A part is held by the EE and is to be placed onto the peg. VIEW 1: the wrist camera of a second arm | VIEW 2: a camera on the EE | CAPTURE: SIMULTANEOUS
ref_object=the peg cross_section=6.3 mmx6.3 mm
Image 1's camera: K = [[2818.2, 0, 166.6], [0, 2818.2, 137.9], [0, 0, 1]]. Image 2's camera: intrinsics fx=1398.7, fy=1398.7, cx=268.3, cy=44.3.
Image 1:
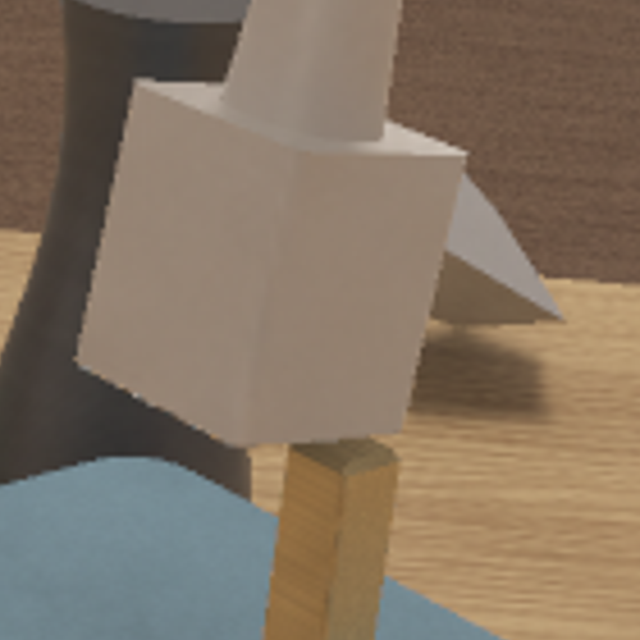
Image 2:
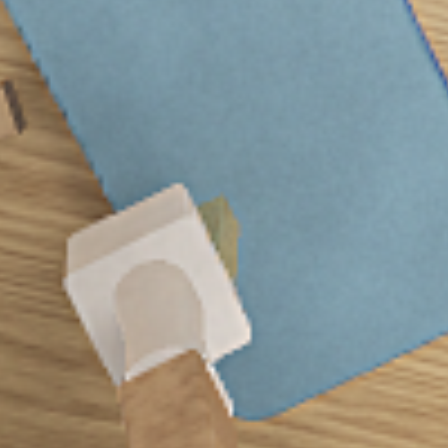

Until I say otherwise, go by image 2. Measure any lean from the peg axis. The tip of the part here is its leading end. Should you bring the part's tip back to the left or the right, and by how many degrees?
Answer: The right, 6.2°

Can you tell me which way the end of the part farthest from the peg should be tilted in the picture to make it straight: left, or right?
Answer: Left

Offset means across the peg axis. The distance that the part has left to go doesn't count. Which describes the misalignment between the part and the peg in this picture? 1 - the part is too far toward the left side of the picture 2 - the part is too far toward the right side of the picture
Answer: 1

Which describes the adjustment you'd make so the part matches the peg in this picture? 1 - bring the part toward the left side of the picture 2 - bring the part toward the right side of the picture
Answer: 2

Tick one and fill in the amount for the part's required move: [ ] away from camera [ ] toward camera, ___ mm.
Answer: Away from camera, 1.9 mm

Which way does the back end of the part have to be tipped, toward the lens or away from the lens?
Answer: Away from the lens
